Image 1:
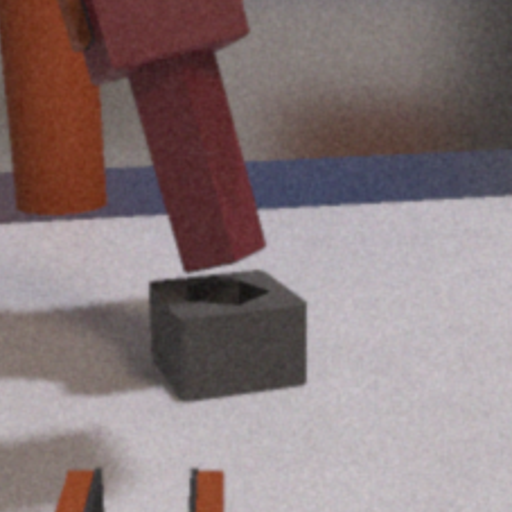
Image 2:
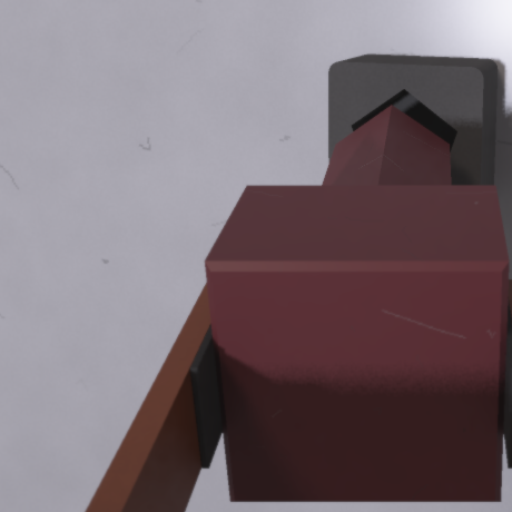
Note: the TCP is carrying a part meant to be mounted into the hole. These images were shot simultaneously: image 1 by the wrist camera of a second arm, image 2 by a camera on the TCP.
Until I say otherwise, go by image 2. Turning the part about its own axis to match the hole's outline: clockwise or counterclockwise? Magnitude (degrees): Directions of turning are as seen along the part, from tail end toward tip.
0°

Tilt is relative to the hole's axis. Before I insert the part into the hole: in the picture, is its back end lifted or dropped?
Dropped

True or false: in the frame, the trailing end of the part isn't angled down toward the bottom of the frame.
False

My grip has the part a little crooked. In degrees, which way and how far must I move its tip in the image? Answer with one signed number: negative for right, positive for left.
-12°

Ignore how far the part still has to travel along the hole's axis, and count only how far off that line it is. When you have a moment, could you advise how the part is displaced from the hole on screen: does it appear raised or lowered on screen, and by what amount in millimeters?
Lowered, 1.7 mm
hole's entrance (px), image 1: (224, 292)
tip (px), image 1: (222, 260)
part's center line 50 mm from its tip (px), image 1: (177, 100)
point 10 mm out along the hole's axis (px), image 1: (223, 261)
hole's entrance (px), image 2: (403, 145)
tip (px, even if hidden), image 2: (393, 160)
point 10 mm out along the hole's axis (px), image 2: (393, 153)
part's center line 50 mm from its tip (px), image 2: (379, 259)
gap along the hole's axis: 9.9 mm
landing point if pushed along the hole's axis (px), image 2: (403, 152)
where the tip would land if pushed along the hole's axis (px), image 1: (222, 290)

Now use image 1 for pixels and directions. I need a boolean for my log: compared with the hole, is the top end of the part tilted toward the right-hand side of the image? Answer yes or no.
no

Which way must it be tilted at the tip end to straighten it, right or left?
left
